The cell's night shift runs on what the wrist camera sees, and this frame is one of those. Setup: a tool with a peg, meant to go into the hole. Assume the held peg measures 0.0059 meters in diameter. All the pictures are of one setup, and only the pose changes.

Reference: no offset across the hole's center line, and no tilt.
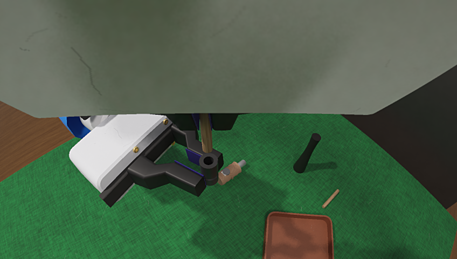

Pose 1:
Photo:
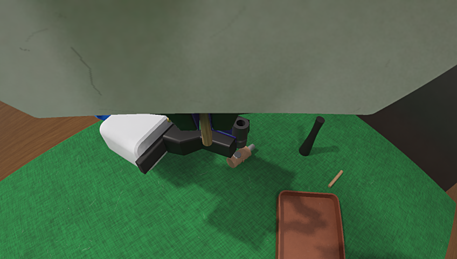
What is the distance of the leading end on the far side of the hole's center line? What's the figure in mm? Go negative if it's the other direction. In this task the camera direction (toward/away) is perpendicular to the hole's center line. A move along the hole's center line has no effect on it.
-27.3

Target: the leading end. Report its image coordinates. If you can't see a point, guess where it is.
(207, 142)

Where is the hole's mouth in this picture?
(240, 123)

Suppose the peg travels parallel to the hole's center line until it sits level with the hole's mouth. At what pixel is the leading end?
(208, 152)

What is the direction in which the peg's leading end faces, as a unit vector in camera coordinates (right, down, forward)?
[-0.03, 0.51, 0.86]

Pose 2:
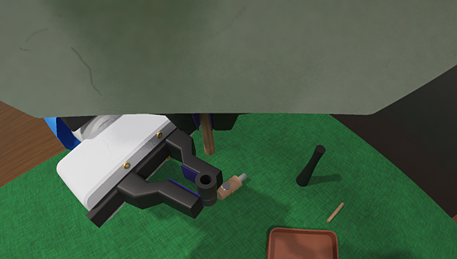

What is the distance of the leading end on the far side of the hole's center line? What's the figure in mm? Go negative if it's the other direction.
+15.3

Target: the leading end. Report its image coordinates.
(209, 152)

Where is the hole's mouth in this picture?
(205, 179)

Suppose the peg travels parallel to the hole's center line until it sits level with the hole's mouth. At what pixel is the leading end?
(210, 157)

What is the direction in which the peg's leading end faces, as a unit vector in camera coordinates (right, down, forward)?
[0.02, 0.73, 0.68]
